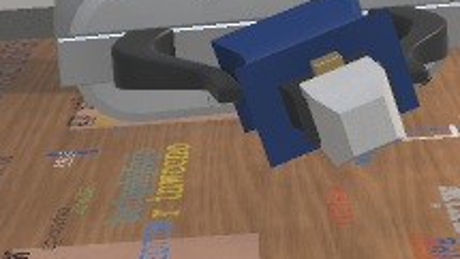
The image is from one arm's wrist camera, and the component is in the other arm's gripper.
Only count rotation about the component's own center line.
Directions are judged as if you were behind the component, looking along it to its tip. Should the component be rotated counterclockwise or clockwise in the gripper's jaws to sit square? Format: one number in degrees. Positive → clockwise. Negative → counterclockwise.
-17
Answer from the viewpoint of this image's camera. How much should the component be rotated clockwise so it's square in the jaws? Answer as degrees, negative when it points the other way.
+17
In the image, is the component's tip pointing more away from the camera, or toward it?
Toward
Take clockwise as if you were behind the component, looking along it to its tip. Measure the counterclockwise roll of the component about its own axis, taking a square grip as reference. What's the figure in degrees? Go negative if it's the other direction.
-17
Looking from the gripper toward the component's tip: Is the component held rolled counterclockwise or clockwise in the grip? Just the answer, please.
Clockwise
